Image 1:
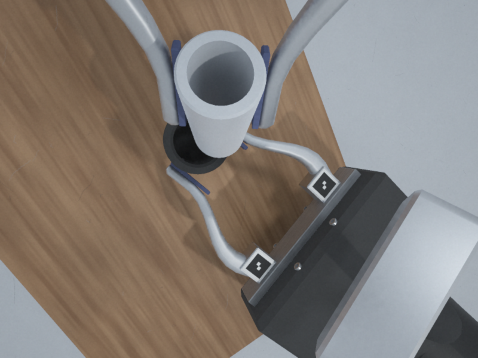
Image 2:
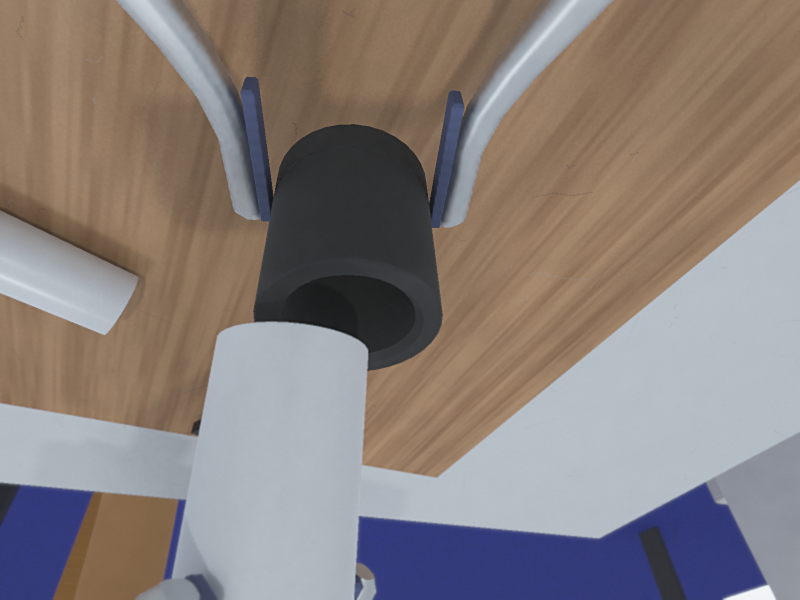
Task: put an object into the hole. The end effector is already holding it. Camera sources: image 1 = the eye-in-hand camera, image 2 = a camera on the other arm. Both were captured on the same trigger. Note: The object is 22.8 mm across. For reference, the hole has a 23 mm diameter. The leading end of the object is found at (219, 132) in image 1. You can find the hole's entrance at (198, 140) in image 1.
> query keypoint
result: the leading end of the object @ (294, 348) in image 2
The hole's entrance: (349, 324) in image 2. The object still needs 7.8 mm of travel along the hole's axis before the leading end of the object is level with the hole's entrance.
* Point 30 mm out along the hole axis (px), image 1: (207, 141)
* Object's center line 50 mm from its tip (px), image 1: (220, 92)
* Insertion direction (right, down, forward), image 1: [-0.25, -0.13, 0.96]
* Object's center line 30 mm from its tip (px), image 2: (267, 569)
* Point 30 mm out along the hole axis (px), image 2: (345, 505)
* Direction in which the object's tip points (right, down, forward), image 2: [0.03, -0.92, 0.40]
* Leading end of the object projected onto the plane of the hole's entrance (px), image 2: (298, 308)
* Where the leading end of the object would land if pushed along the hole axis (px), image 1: (216, 133)
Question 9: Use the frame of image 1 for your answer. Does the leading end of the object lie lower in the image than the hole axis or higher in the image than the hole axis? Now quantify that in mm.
Higher, 3.6 mm
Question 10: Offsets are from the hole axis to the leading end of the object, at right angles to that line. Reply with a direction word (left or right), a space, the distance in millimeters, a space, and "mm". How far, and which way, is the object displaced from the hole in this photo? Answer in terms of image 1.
right 8.6 mm
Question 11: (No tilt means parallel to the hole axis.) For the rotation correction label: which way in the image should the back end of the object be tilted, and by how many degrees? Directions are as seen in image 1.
Right, 10°
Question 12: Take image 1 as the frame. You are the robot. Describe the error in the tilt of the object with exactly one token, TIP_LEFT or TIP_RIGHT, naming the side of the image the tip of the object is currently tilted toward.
TIP_RIGHT
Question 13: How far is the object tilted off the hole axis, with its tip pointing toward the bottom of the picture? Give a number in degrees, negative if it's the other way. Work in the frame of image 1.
12
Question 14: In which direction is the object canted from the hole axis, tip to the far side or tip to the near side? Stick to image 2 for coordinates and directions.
Near side
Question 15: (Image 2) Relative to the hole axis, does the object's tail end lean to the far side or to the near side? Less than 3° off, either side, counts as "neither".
Far side
